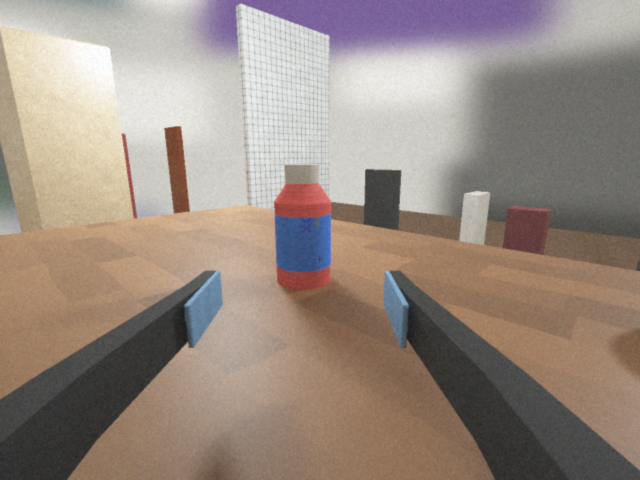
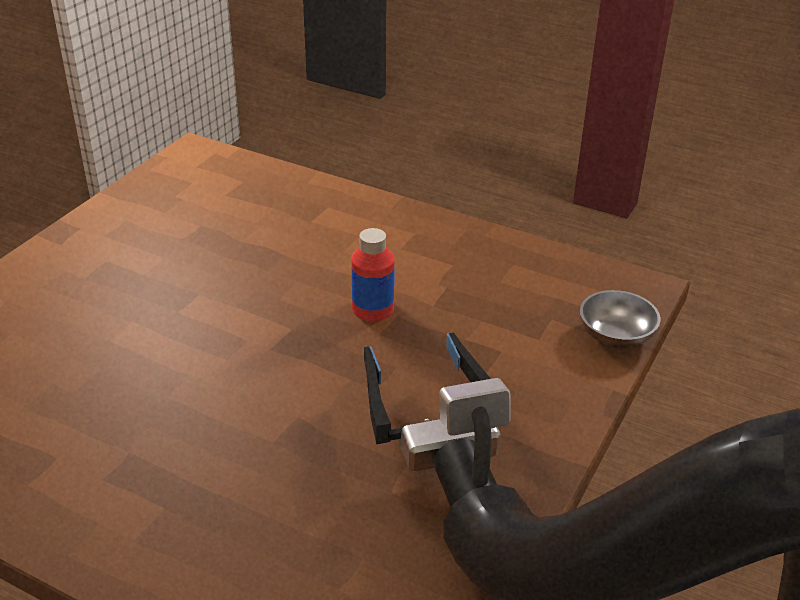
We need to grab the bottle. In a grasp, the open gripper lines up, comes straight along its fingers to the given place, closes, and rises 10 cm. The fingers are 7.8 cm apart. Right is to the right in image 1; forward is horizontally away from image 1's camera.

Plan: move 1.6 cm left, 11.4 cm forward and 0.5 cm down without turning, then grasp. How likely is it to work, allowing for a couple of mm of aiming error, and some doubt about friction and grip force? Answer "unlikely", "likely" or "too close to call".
too close to call
